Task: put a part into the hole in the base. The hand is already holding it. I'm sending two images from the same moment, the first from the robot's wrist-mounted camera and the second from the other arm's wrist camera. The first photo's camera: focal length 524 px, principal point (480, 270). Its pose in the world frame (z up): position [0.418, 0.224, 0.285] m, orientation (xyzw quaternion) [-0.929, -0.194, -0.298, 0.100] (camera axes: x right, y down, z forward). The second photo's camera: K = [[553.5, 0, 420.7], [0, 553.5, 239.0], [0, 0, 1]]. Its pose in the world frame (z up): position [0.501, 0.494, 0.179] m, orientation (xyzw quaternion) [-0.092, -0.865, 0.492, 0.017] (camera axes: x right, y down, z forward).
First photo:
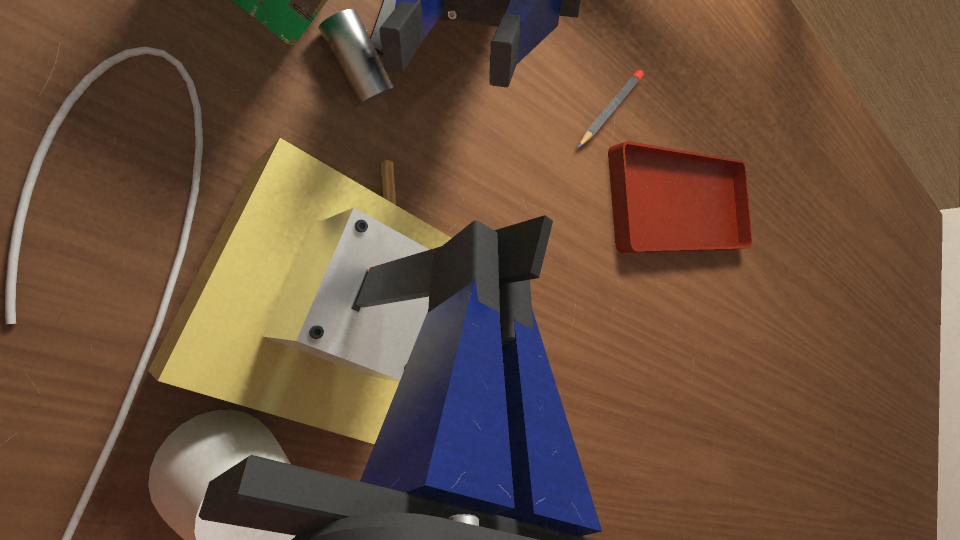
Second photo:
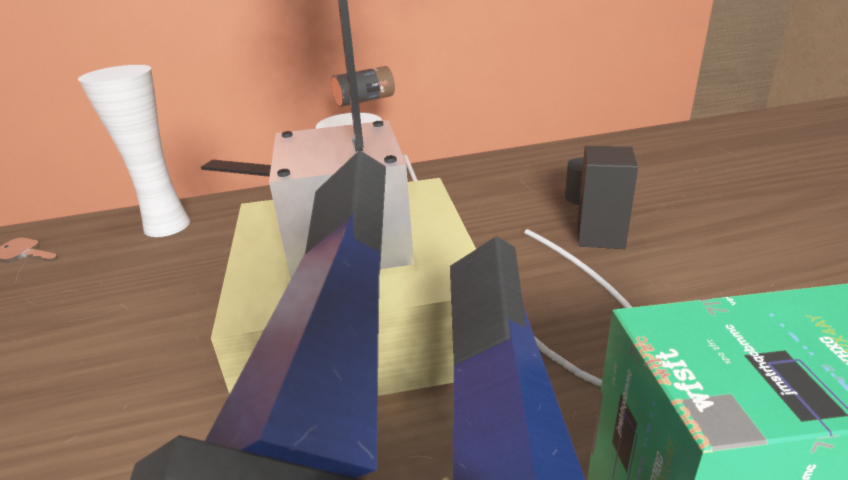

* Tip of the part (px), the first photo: (365, 287)
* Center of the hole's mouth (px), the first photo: (363, 291)
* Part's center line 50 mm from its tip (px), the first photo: (434, 271)
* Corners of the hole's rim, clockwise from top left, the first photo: (367, 270), (374, 274), (359, 312), (352, 308)
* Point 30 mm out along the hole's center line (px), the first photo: (399, 288)
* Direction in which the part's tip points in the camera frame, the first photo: [-0.61, 0.13, 0.78]
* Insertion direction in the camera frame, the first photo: [-0.59, 0.07, 0.80]
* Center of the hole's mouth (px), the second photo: (357, 144)
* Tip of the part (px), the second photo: (358, 140)
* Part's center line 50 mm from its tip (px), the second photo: (344, 18)
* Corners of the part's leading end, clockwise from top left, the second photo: (353, 133), (360, 132), (364, 147), (356, 148)
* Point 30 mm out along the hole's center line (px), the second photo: (349, 74)
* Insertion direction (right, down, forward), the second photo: [0.06, 0.86, 0.51]
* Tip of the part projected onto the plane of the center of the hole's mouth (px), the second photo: (359, 144)
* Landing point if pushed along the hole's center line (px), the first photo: (363, 287)

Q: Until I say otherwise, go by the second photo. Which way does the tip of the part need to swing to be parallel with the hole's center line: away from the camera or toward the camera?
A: Toward

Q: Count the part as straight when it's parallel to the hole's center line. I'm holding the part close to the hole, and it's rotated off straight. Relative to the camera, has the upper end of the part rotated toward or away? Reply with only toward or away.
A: toward

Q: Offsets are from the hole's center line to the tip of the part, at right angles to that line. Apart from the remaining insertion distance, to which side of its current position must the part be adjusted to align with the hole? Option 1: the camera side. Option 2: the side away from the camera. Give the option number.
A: 2

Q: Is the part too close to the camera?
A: Yes.

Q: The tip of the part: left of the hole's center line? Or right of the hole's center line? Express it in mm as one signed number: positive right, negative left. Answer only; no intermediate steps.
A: 0.6

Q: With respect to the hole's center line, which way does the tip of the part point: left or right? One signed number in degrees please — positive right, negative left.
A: 0

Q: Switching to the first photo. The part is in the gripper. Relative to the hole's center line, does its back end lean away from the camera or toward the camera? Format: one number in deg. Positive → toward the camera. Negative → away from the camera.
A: -1

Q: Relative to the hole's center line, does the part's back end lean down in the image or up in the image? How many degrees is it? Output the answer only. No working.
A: Up, 3°

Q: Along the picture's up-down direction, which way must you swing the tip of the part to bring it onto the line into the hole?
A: Upward
